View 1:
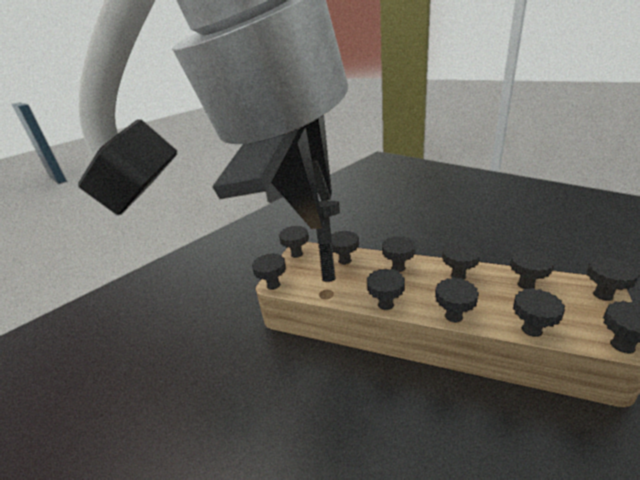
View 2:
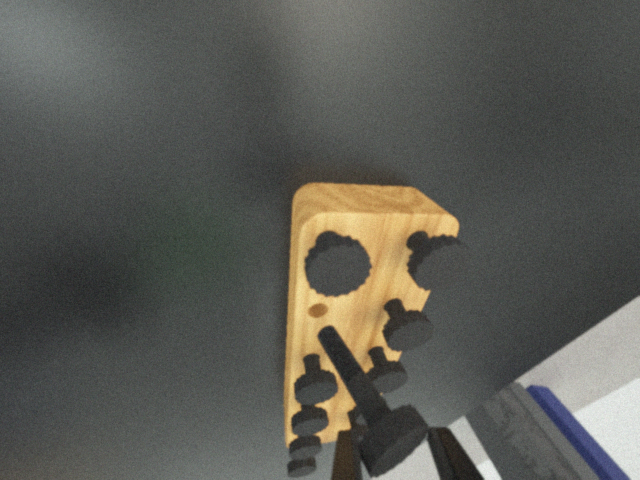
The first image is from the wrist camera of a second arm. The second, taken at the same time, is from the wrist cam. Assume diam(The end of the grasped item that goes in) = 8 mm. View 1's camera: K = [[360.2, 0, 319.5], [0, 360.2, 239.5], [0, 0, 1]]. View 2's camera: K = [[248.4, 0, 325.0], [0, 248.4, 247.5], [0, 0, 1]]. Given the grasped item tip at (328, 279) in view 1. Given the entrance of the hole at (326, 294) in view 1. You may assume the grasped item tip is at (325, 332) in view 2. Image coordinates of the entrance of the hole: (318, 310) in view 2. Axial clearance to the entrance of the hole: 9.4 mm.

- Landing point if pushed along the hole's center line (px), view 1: (330, 293)
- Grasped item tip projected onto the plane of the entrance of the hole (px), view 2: (321, 313)
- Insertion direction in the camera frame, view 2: [-0.19, -0.56, 0.80]
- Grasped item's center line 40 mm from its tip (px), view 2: (394, 442)
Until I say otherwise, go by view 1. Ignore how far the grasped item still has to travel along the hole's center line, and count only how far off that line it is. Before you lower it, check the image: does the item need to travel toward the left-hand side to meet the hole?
Yes
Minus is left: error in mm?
2.4 mm
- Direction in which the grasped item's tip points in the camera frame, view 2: [-0.45, -0.45, 0.77]
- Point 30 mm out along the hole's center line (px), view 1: (320, 249)
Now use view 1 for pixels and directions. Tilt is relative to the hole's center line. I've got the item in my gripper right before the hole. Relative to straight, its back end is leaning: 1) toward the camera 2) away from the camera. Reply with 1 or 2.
2
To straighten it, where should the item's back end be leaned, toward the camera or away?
It should be leaned toward the camera.
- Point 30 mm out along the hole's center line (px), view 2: (334, 384)
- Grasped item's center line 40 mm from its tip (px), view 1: (321, 208)
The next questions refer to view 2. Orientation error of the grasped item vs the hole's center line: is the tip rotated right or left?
Left
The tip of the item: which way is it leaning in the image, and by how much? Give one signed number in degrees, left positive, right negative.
16°
